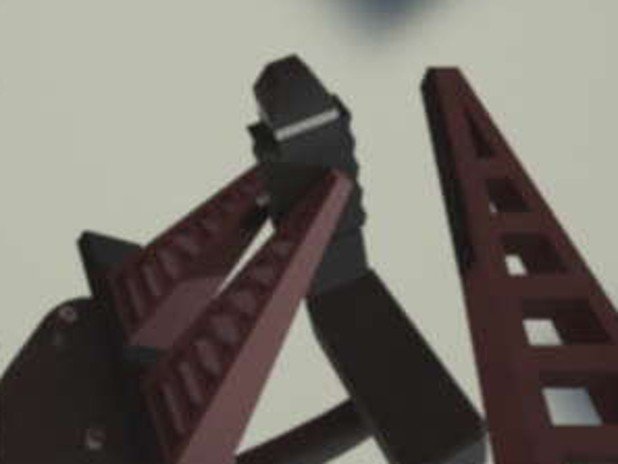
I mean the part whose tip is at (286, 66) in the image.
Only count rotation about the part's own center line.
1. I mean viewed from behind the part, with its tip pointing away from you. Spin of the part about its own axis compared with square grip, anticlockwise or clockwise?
Anticlockwise
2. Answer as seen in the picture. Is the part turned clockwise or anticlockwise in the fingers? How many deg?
Clockwise, 5°
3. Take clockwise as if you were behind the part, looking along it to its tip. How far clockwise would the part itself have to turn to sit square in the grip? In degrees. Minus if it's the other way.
5
